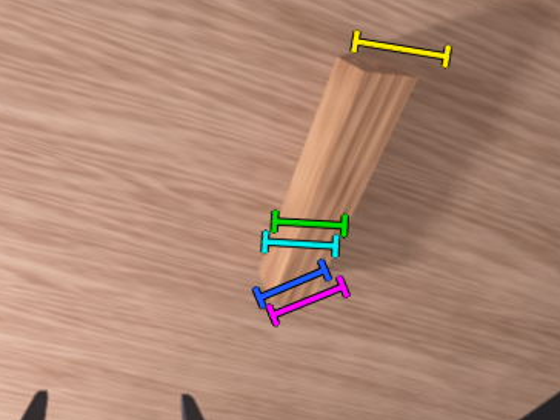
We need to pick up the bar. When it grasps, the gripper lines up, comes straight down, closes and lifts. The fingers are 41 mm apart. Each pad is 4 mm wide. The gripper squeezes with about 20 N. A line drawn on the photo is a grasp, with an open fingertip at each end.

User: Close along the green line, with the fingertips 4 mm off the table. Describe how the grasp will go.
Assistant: It's held firmly, and lifts cleanly.
